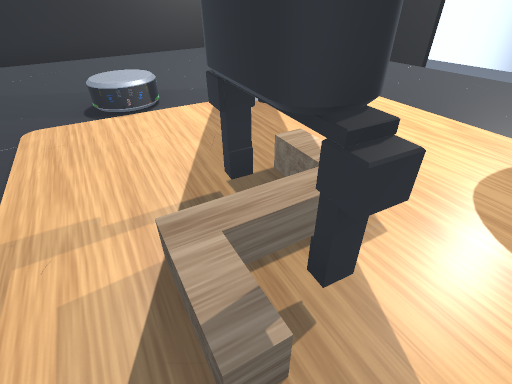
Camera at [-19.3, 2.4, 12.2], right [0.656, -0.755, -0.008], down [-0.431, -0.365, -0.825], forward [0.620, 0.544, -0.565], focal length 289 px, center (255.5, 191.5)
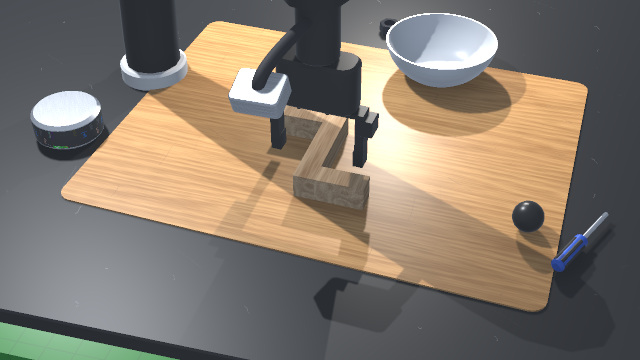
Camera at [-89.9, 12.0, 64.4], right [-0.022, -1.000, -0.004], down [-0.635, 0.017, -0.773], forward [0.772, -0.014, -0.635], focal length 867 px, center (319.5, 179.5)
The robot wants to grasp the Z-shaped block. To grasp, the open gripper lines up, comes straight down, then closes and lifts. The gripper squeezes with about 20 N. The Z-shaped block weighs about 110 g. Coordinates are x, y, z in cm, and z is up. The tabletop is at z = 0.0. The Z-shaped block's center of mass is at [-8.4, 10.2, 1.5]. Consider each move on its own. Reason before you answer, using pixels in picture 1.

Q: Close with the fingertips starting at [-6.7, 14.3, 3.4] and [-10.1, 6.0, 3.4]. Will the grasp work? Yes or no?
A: Open fingertips: [246, 153] and [335, 237]
Their height above the table: 3.4 cm
Way in: clear.
Between the pads: nothing. They close 0.4 cm short of it.
Answer: No

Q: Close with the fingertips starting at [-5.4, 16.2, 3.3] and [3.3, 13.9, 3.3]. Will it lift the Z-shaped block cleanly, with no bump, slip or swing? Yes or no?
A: Open fingertips: [240, 140] and [327, 115]
Their height above the table: 3.3 cm
Way in: clear.
Between the pads: nothing. They close 0.4 cm short of it.
Answer: No

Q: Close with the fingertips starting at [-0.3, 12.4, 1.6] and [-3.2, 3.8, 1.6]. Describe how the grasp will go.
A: Open fingertips: [319, 152] and [422, 213]
Their height above the table: 1.6 cm
Way in: a finger hits the Z-shaped block at [314, 138].
Answer: A finger hits the Z-shaped block on the way in.

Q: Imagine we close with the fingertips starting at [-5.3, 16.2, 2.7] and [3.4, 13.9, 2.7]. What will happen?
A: Open fingertips: [240, 148] and [326, 122]
Their height above the table: 2.7 cm
Way in: clear.
The fingers overlap it by 0.3 cm from their tips.
Width at the pads: 2.5 cm
Once gripped, the pads press on it head-on.
Weight: about 110 g
Center of mass: [279, 213], 8.7 cm horizontally from the middle of where it's gripped
The pads can hold that.
Answer: It's held firmly, and lifts cleanly.
